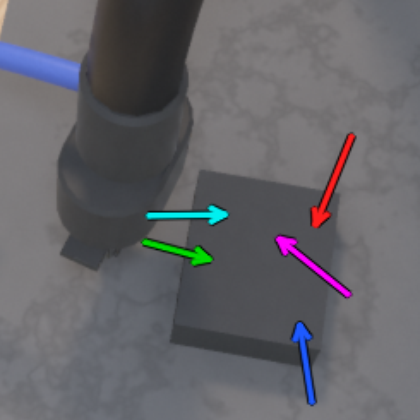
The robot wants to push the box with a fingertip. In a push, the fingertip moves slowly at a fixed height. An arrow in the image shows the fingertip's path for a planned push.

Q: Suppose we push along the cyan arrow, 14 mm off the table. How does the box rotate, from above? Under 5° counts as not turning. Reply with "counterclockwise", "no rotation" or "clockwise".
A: clockwise
